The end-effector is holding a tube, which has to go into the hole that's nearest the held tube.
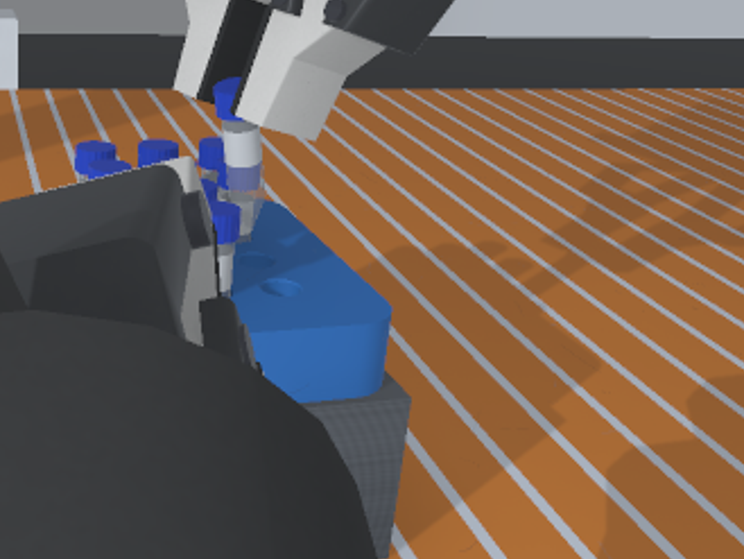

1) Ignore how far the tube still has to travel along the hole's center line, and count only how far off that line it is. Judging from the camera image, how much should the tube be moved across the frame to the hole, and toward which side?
2.2 mm toward the right
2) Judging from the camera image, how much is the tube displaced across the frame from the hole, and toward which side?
2.2 mm toward the left
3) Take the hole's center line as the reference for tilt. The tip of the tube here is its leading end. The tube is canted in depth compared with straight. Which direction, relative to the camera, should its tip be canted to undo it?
Toward the camera
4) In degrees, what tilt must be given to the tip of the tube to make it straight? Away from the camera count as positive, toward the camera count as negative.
-9°
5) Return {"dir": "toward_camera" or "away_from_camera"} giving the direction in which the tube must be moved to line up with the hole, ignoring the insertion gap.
{"dir": "away_from_camera"}
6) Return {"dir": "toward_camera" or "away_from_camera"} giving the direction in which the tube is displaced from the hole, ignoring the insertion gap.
{"dir": "toward_camera"}
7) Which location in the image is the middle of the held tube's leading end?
(249,225)
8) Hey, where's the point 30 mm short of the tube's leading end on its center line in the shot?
(238,104)
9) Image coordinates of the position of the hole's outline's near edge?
(255,267)
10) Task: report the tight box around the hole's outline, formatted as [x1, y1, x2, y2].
[237, 253, 275, 267]
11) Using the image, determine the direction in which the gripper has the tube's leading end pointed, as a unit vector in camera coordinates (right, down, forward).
[0.13, 0.87, 0.48]
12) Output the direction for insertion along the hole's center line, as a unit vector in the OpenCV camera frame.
[-0.04, 0.93, 0.36]
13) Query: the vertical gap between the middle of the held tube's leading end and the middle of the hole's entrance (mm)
9.4 mm
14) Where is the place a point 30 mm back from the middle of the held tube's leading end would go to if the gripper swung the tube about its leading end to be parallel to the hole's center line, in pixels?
(259,97)
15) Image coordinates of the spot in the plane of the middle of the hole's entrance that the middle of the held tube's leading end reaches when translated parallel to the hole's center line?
(246,262)
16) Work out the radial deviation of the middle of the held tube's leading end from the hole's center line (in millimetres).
3.1 mm
